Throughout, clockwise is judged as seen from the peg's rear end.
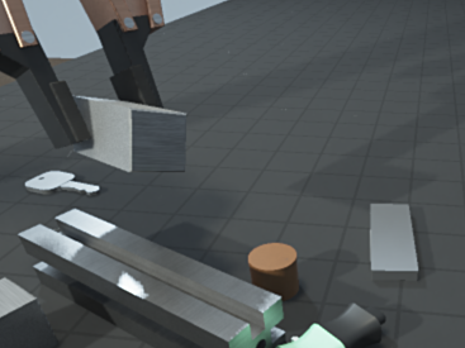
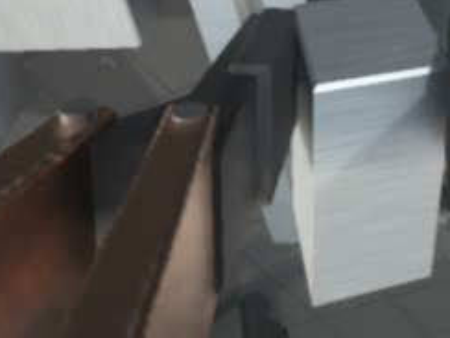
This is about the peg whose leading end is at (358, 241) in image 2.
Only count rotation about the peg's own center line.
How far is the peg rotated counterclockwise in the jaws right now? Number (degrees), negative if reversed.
18
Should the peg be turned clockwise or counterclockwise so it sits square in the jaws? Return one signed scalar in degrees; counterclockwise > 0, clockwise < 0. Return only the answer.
-18
